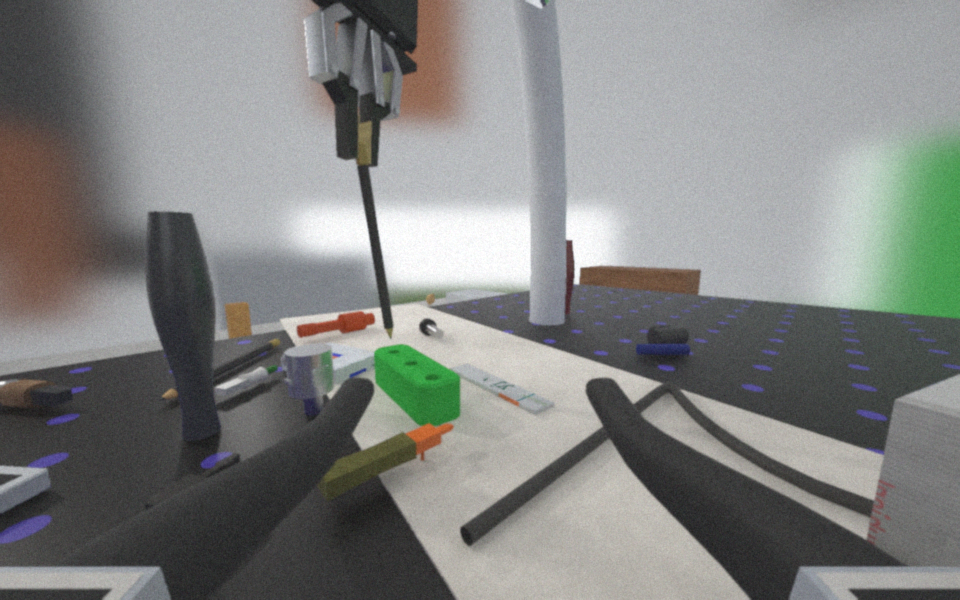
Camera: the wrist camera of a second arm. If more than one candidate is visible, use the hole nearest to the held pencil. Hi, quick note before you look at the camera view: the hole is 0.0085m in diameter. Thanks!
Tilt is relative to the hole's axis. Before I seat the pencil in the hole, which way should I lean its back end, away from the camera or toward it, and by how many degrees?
Away from the camera, by 7 degrees.

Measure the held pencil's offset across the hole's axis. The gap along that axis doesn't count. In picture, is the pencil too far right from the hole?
No

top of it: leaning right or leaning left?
left

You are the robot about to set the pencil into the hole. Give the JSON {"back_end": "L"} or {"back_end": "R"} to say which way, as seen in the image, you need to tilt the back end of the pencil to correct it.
{"back_end": "R"}
